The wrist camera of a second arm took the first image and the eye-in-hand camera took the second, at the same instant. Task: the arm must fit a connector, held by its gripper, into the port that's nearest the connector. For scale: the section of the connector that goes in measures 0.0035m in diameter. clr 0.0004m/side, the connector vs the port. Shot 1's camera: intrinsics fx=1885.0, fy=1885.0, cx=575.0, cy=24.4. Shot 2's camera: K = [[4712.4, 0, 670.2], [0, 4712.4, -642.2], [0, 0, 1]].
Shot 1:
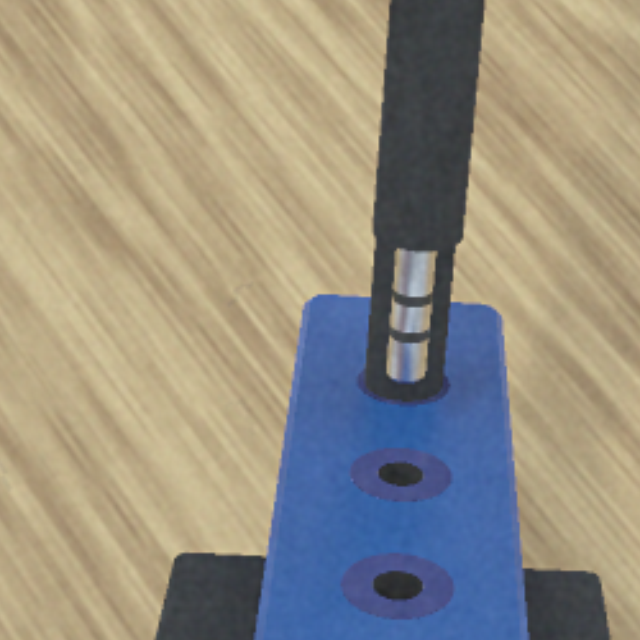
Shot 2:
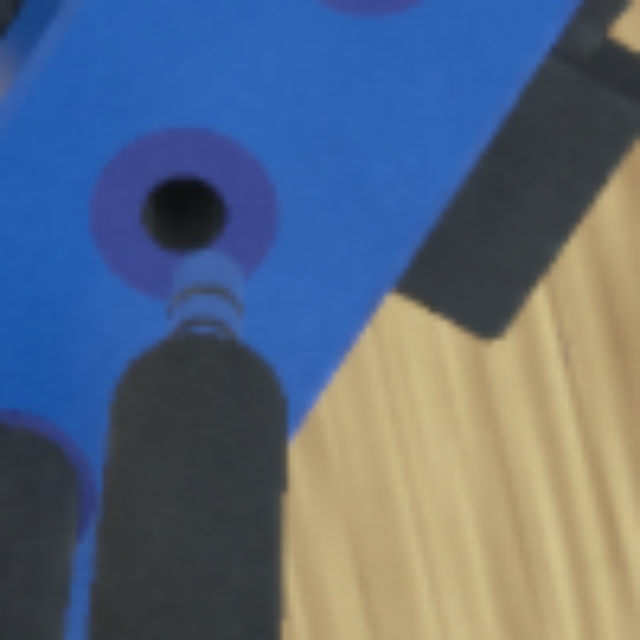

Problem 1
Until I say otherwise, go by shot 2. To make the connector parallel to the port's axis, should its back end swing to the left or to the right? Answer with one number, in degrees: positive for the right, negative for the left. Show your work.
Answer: Tip at (207, 279)
30 mm back along its center line: (187, 591)
If it were straight, that would be at (187, 591)
The difference has a component of 0.0 px to the left
At about 24.25 px/mm, that's 0.0 / 24.25 = 0.0 mm
Its back end leans asin(0.0 / 30) = 0° that way
Answer: 0
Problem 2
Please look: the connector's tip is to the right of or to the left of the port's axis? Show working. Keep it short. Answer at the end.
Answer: Tip at (207, 279), port at (184, 214)
Gap along the axis ≈ 11.1 mm
Pushed straight in, it lands at (213, 183)
Its miss has a component of 27.4 px to the right
Scale that way ≈ 20.13 px/mm
Offset = 27.4 / 20.13 = 1.4 mm
Answer: right
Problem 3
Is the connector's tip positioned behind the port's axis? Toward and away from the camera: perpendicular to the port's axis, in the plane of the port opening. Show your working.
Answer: Shot 2: tip at (207, 279), port at (184, 214)
Shot 1: tip at (405, 377), port at (400, 474)
Let g be the gap along the axis, d the offset away from shot 2's camera, and s the offset to the right in shot 2
s ≈ 1.4 mm
In shot 2 it looks 3.0 mm out along the axis: 0.41 g + 0.91 d - 0.01 s = 3.0
In shot 1 it looks 8.5 mm out along the axis: 0.86 g + 0.44 d - 0.25 s = 8.5
Solving: g = 11.2 mm, d = -1.7 mm
Answer: no
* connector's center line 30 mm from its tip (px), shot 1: (432, 59)
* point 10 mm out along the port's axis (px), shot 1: (409, 377)
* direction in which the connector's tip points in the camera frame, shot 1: [-0.10, 0.95, 0.29]
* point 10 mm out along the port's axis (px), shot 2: (177, 301)
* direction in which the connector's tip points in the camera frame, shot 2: [-0.07, -0.24, 0.97]
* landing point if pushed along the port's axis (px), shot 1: (396, 486)
